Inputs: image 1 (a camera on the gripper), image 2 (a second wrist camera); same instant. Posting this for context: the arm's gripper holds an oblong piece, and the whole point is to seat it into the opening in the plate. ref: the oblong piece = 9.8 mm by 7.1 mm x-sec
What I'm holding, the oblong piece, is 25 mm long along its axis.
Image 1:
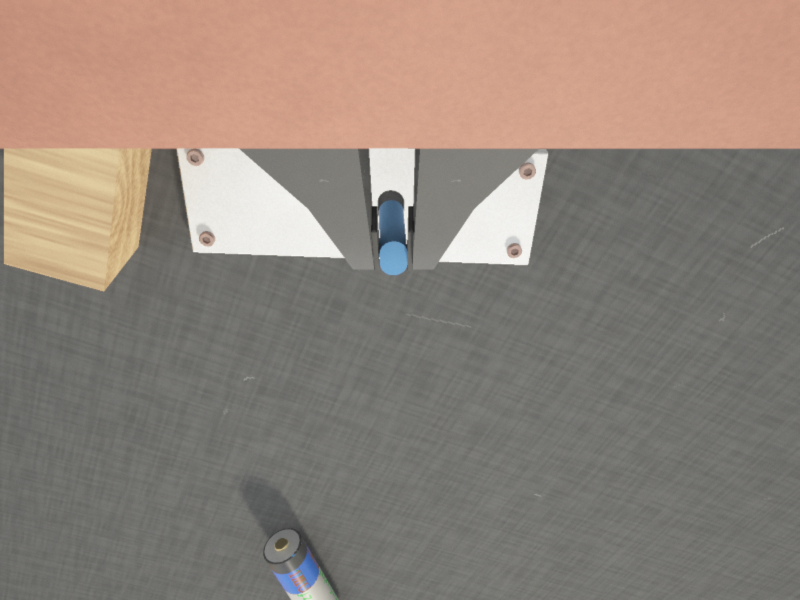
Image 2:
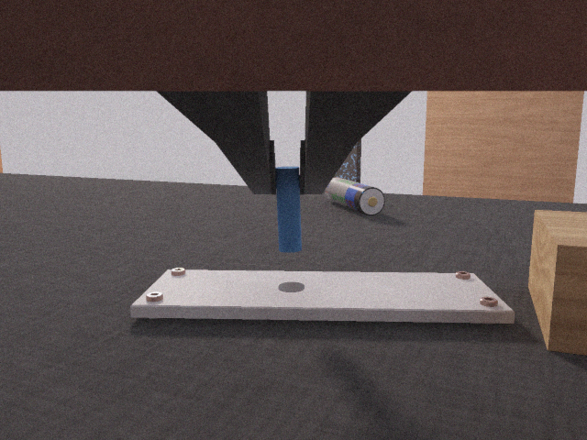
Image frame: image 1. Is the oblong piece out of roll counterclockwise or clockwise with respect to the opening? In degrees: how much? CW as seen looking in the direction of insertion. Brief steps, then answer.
Across its tip, its midline runs from (379, 216) to (403, 215)
Matched to the opening, that would run from (379, 215) to (403, 216)
So it's rolled about 2° counterclockwise
So: Counterclockwise, 2 deg

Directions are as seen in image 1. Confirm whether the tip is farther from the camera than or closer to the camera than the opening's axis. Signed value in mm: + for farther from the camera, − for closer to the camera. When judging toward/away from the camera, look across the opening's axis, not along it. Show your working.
Image 1: tip at (391, 215), opening at (390, 206)
Image 2: tip at (290, 248), opening at (291, 287)
Let g be the gap along the axis, d the offset away from image 1's camera, and s the offset to the right in image 1
s ≈ 0.2 mm
In image 1 it looks 2.5 mm out along the axis: 0.41 g + 0.91 d = 2.5
In image 2 it looks 11.7 mm out along the axis: 0.95 g + 0.3 d + 0.01 s = 11.7
Solving: g = 13.3 mm, d = -3.3 mm
So: -3.3

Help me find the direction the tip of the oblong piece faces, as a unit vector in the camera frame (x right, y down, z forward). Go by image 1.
[-0.04, -0.54, 0.84]

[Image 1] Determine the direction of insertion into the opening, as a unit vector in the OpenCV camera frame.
[0.00, -0.54, 0.84]

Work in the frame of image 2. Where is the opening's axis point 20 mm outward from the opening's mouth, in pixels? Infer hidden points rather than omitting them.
(291, 225)

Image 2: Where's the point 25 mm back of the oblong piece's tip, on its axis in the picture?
(287, 168)

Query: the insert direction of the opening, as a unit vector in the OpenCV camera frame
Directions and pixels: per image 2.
[0.00, 0.98, 0.18]

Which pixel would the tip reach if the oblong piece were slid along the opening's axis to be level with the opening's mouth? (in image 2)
(290, 290)

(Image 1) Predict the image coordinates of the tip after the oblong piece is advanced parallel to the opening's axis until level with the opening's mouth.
(391, 197)

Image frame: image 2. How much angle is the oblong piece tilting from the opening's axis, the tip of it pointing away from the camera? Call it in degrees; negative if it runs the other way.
0
